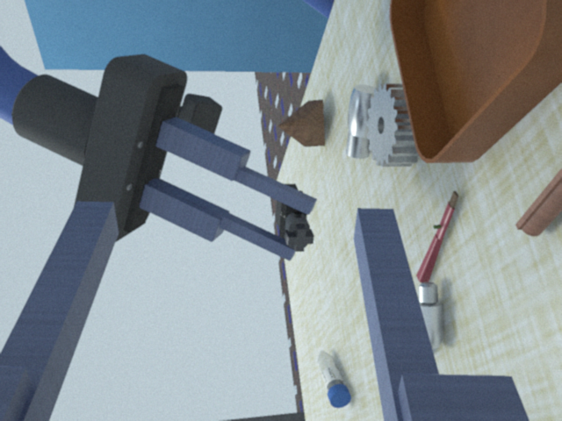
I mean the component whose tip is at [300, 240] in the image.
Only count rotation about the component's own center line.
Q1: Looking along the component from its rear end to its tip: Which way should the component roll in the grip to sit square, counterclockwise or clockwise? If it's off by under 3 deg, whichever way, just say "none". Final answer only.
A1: counterclockwise

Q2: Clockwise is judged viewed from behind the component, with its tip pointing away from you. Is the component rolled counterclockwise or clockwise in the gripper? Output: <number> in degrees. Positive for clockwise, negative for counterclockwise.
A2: +16.1

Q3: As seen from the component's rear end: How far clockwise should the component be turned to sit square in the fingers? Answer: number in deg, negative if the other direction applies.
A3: -16.1
